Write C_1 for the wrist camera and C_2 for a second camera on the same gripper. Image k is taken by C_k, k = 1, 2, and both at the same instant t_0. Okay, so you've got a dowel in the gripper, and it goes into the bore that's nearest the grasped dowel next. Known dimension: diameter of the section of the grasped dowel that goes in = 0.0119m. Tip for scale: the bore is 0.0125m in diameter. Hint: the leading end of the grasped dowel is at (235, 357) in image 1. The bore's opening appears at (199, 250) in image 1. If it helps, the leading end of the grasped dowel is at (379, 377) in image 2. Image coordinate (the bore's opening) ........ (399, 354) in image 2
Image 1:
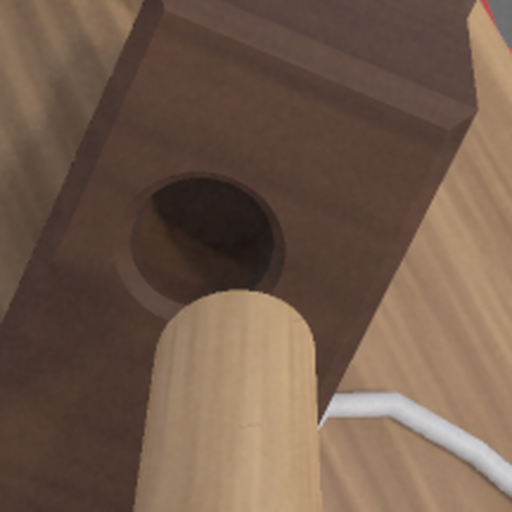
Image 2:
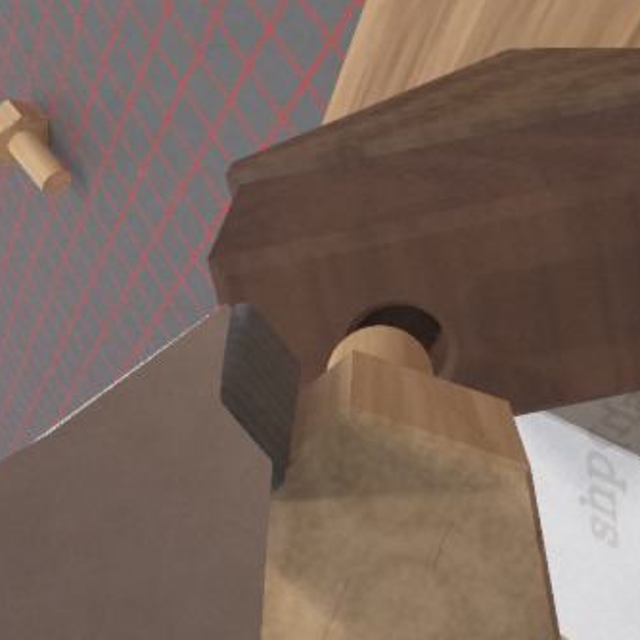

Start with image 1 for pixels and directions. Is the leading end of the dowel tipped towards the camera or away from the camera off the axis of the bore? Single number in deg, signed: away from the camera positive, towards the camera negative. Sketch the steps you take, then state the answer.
Leading end at (235, 357)
10 mm back along its center line: (230, 460)
If it were straight, that would be at (214, 451)
The difference has a component of 6.4 px away from the camera
At about 12.97 px/mm, that's 6.4 / 12.97 = 0.5 mm
Its back end leans asin(0.5 / 10) = 3° that way, so its leading end points towards the camera
Answer: -3
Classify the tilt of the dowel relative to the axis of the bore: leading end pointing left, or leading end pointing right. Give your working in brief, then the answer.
Leading end at (235, 357)
10 mm back along its center line: (230, 460)
If it were straight, that would be at (214, 451)
The difference has a component of 18.1 px right
At about 14.83 px/mm, that's 18.1 / 14.83 = 1.2 mm
Its back end leans asin(1.2 / 10) = 7° that way, so its leading end points left
Answer: left
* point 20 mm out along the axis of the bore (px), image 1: (151, 405)
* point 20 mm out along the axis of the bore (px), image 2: (404, 443)
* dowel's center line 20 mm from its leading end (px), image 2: (381, 459)
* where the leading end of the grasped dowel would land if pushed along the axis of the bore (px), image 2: (379, 322)
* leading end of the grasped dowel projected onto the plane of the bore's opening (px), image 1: (258, 255)
